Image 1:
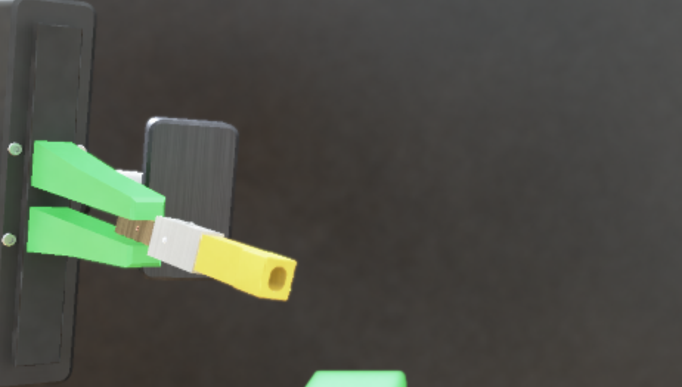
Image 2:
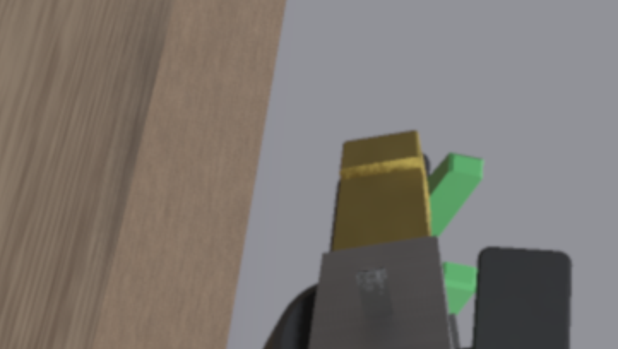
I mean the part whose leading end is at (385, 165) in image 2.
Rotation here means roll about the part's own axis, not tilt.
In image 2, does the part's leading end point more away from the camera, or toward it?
away
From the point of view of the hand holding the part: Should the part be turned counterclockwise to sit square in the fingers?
no
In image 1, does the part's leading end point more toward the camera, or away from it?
toward
